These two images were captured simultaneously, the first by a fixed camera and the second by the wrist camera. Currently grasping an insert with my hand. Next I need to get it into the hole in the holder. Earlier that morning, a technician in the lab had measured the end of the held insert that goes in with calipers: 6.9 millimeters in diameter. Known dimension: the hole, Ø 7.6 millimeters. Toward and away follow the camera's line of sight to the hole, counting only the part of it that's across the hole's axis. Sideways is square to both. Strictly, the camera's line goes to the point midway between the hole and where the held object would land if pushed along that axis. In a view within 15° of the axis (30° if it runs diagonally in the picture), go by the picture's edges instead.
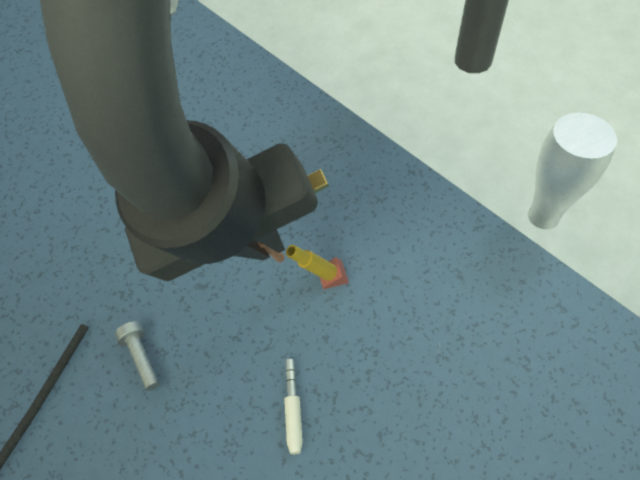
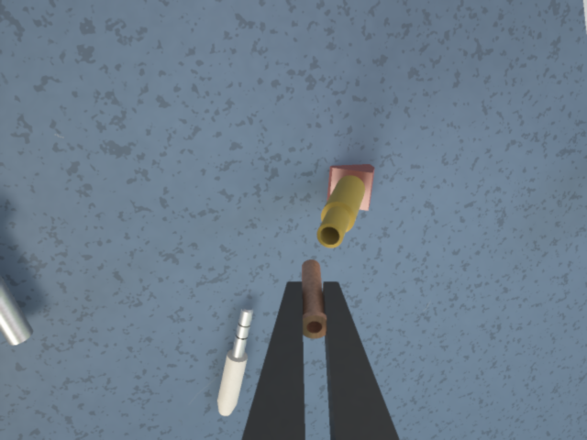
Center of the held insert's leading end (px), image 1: (280, 258)
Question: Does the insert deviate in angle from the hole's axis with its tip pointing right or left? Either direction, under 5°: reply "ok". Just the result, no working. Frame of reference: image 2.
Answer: Left
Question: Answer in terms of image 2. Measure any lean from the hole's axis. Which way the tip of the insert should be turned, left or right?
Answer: It should be turned to the right.
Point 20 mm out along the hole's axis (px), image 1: (275, 242)
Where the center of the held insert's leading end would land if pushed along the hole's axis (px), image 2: (317, 253)
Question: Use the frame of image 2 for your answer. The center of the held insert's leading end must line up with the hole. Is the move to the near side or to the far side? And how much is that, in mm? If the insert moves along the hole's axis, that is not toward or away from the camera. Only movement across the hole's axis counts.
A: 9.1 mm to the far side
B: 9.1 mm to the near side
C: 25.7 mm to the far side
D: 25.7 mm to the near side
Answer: B
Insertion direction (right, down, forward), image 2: [0.25, -0.38, 0.89]
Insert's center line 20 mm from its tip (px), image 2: (312, 301)
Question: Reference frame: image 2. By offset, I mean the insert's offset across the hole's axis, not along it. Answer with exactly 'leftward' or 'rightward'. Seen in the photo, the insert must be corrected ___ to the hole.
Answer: rightward
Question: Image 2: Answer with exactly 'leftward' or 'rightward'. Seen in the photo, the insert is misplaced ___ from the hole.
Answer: leftward
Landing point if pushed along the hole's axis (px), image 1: (289, 262)
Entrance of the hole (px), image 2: (329, 235)
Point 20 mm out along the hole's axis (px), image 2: (319, 260)
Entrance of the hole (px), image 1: (291, 251)
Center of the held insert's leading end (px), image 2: (310, 267)
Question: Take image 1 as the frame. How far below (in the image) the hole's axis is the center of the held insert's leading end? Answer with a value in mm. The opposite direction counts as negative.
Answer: 8.4
